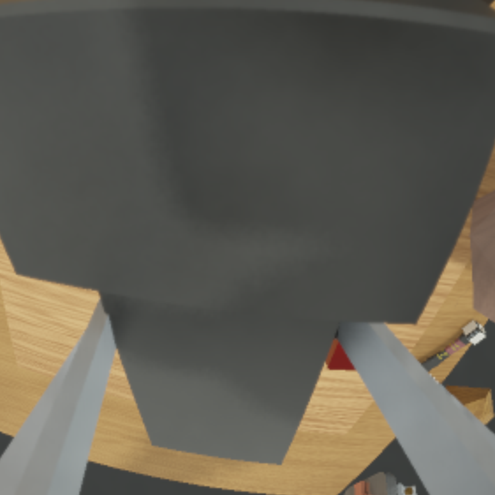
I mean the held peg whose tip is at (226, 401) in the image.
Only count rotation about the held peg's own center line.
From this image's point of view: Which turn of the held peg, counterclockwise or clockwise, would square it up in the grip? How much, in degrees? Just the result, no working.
12.6 degrees counterclockwise
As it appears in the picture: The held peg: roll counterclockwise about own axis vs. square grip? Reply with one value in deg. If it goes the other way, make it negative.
-12.6
